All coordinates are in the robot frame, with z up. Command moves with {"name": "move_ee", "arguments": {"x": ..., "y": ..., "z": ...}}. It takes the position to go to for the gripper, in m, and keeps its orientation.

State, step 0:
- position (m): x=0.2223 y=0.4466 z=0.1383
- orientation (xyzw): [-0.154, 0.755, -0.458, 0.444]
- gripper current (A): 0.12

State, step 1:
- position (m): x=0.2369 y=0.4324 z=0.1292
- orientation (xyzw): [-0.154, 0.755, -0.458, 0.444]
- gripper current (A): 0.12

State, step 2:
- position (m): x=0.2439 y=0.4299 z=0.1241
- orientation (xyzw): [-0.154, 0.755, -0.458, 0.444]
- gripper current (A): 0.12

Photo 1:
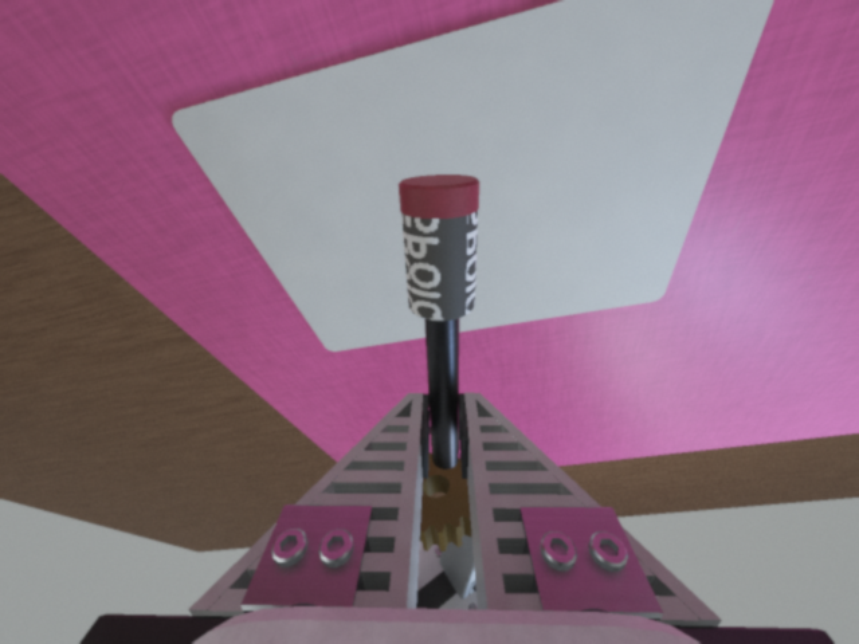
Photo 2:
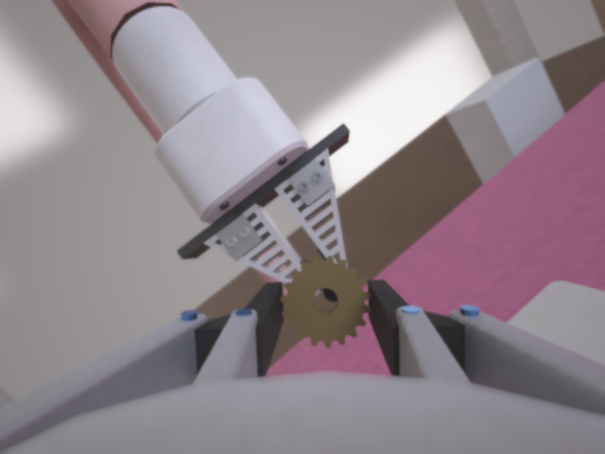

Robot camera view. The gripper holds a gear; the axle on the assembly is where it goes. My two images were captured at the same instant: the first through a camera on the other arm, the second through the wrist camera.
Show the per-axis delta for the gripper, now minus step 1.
x=0.0070 y=-0.0025 z=-0.0051
